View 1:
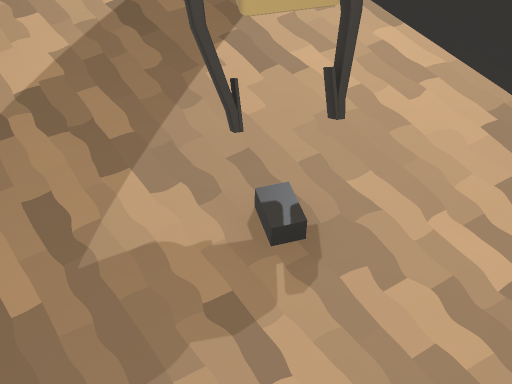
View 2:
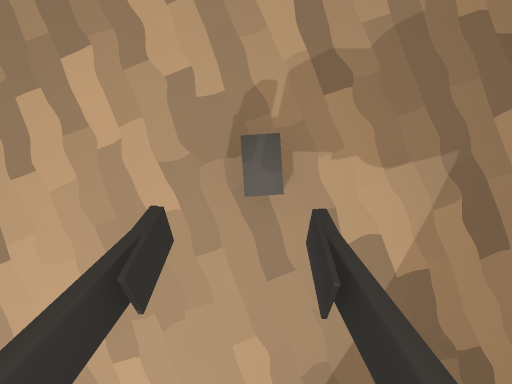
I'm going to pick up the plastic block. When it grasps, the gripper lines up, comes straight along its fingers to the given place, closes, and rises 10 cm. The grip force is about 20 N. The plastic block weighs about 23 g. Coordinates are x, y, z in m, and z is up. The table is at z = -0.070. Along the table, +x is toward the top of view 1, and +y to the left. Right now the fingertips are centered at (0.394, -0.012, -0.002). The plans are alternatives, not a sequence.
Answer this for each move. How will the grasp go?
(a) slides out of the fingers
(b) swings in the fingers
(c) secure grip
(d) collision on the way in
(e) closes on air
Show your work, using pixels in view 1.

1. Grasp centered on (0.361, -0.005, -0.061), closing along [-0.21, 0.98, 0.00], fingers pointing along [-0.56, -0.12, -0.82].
Open fingertips: (231, 217) and (319, 204)
Their height above the table: 0.009 m
Way in: clear.
The fingers overlap it by 0.020 m from their tips.
Width at the pads: 0.029 m
Once gripped, the pads press on it head-on.
Weight: about 23 g
Center of mass: (280, 213)
The pads can hold that.
Answer: c

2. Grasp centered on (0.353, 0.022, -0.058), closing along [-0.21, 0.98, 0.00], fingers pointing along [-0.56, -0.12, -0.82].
Open fingertips: (195, 222) and (285, 209)
Their height above the table: 0.012 m
Way in: a finger hits the plastic block at (287, 183).
Answer: d

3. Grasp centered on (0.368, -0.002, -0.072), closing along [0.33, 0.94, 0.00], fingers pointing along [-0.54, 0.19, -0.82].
Open fingertips: (230, 203) and (314, 224)
Their height above the table: -0.002 m
Way in: a finger hits the table at (327, 211).
Answer: d
